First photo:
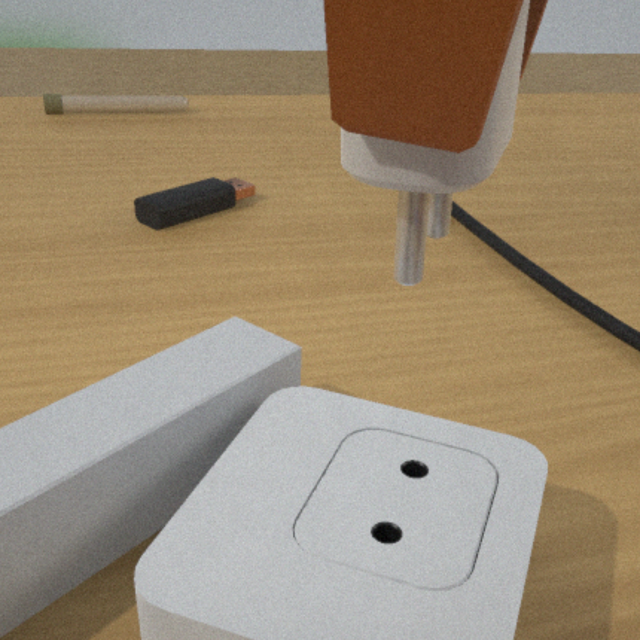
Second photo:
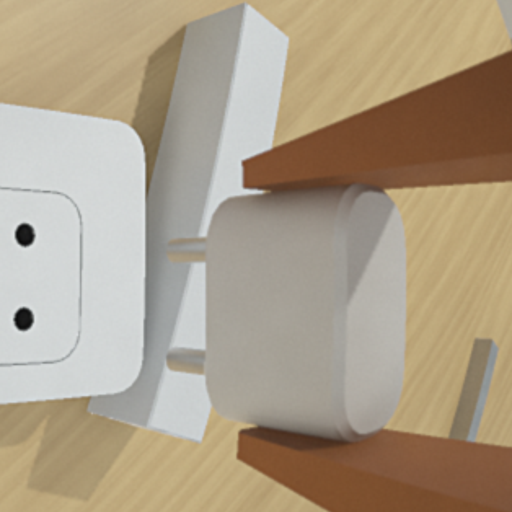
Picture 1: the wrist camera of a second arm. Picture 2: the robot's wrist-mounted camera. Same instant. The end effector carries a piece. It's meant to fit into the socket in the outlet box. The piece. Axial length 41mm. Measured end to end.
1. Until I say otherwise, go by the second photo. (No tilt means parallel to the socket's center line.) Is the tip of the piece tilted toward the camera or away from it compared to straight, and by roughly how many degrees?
Toward the camera, 3°
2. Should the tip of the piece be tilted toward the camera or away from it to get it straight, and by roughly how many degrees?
Away from the camera, 3°
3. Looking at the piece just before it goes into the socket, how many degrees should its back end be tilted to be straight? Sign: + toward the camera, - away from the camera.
+3°
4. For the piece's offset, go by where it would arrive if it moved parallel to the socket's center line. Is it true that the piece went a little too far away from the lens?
Yes
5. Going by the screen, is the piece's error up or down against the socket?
The error is down on the screen.
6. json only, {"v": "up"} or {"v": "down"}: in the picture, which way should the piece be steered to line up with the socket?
{"v": "up"}
